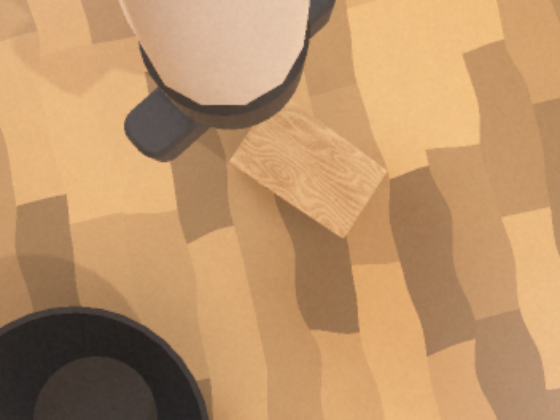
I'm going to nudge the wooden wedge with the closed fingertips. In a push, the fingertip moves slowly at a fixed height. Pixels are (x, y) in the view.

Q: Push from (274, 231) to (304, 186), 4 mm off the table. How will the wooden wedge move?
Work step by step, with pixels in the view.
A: In the view, it goes mostly up.
The center of mass is at (294, 157).
The push's line passes right of the center of mass.
Pushing up, right of the center of mass, turns it counterclockwise.
Answer: It slides, and turns counterclockwise by about 25° (seen from above).
